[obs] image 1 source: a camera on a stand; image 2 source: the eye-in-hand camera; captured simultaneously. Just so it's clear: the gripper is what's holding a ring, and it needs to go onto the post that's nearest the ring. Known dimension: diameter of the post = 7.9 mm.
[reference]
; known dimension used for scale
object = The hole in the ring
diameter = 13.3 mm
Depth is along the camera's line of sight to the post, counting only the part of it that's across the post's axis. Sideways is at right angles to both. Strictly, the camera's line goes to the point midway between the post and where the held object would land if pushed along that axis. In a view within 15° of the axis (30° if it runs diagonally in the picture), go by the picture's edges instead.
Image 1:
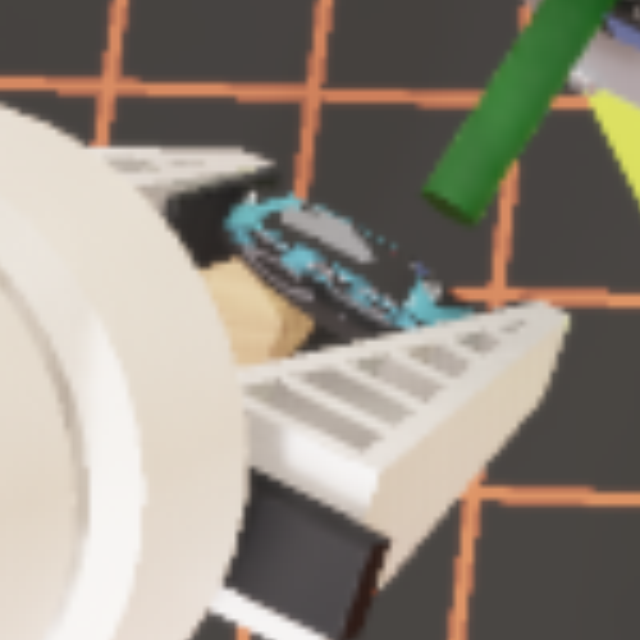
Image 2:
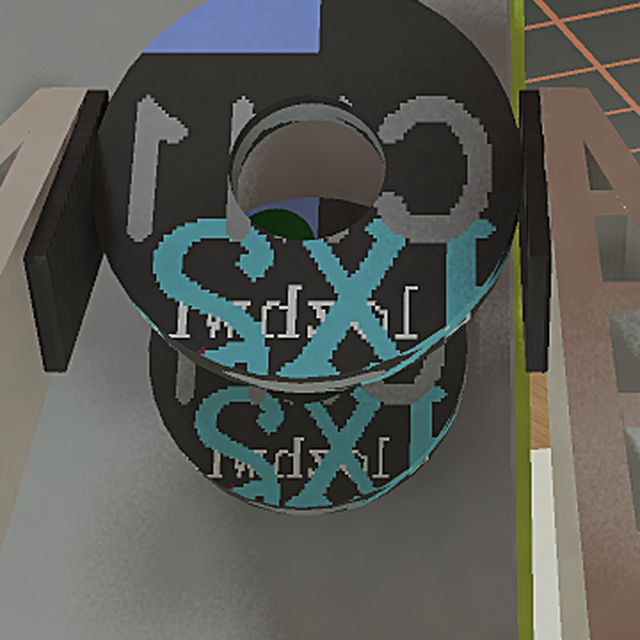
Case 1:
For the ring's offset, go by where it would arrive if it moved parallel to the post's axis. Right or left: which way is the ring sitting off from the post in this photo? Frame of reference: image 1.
left

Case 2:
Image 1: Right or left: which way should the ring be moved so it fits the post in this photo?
right

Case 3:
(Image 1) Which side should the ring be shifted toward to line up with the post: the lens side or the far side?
the lens side

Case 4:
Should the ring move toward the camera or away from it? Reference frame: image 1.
toward
